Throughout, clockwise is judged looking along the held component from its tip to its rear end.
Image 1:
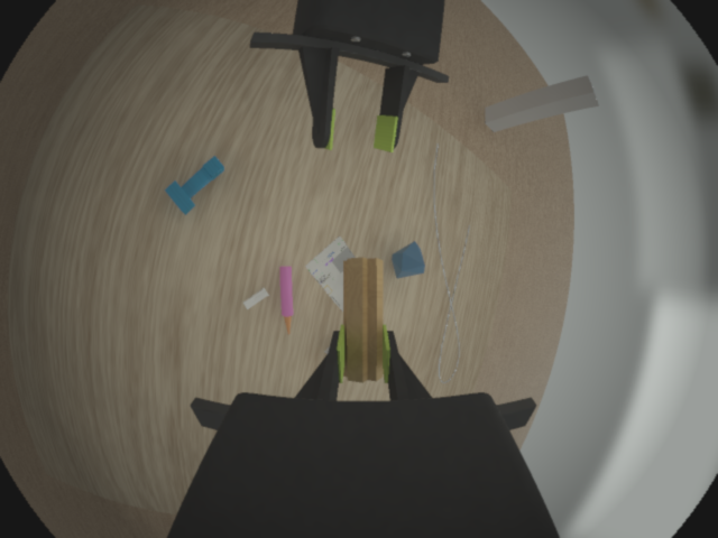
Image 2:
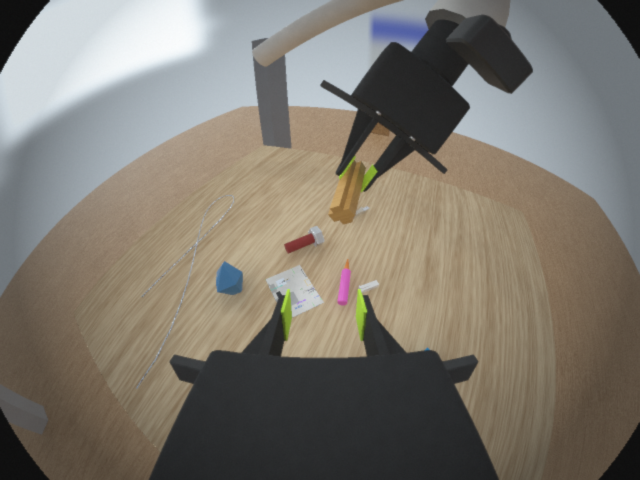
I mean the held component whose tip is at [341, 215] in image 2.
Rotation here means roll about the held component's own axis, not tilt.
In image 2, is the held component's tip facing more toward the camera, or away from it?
Toward
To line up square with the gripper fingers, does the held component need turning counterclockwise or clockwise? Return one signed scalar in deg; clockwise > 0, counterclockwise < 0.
-26
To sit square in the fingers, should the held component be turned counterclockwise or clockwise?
Counterclockwise
